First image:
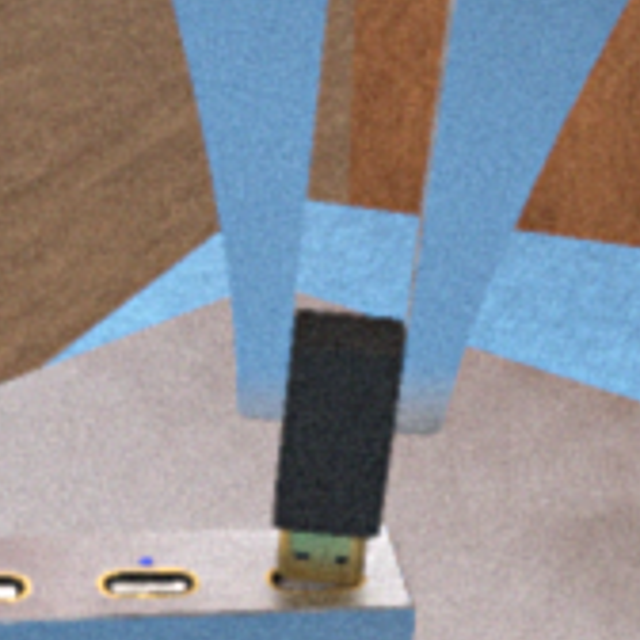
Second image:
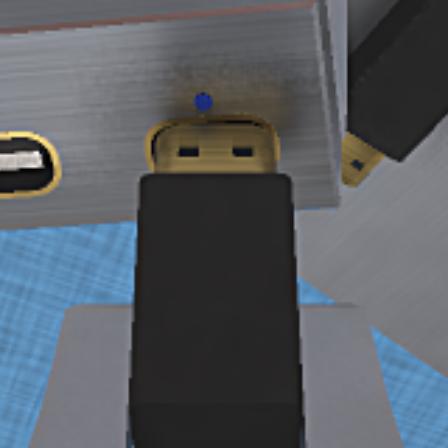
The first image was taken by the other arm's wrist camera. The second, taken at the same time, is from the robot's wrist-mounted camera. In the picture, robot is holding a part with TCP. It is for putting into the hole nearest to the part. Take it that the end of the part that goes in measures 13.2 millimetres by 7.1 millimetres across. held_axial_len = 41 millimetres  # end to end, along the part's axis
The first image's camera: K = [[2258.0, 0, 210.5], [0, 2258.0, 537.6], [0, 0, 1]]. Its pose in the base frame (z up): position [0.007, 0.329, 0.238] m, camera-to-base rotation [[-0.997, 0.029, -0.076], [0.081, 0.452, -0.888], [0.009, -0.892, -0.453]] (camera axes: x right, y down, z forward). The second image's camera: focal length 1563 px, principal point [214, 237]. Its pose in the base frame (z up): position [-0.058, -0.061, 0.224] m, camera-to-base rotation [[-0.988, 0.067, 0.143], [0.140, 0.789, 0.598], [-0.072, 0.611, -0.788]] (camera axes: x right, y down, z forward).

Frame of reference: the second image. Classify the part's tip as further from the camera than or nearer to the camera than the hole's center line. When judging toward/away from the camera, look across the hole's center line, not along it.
Nearer
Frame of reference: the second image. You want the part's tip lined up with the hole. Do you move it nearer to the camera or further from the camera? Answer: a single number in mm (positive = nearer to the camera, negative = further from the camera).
-1.0
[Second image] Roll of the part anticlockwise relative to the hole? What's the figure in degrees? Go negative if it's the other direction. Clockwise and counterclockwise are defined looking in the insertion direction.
-8
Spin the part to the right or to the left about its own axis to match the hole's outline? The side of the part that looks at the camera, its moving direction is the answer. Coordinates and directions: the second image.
Left
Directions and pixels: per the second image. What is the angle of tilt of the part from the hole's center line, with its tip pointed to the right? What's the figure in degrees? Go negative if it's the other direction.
-5
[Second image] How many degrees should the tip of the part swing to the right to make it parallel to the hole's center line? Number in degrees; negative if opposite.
5
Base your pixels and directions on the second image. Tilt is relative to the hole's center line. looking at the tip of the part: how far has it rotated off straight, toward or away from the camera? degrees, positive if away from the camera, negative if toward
-7°
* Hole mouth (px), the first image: [315, 578]
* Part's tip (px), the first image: [319, 570]
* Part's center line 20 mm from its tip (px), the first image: [333, 456]
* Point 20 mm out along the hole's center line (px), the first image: [320, 456]
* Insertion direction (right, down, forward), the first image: [-0.01, 0.89, 0.45]
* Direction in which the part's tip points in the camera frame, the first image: [-0.07, 0.82, 0.56]
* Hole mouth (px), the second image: [211, 150]
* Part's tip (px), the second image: [215, 147]
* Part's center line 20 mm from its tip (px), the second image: [215, 279]
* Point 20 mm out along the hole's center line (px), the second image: [197, 262]
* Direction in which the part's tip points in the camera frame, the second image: [0.00, -0.71, 0.71]
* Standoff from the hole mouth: 0.9 mm
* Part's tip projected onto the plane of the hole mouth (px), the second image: [216, 143]
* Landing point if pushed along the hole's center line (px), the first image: [319, 575]
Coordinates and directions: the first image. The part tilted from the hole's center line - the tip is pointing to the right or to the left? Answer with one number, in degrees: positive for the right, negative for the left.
-4
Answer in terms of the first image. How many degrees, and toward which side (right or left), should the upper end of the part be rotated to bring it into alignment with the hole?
4° to the left
